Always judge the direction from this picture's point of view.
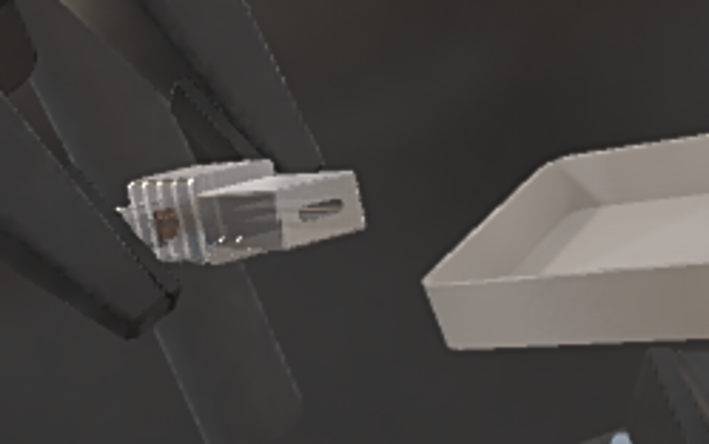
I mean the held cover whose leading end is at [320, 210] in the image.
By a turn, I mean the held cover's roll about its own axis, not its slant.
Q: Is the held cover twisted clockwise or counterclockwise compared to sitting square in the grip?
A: clockwise
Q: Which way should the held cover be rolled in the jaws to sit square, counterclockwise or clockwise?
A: counterclockwise
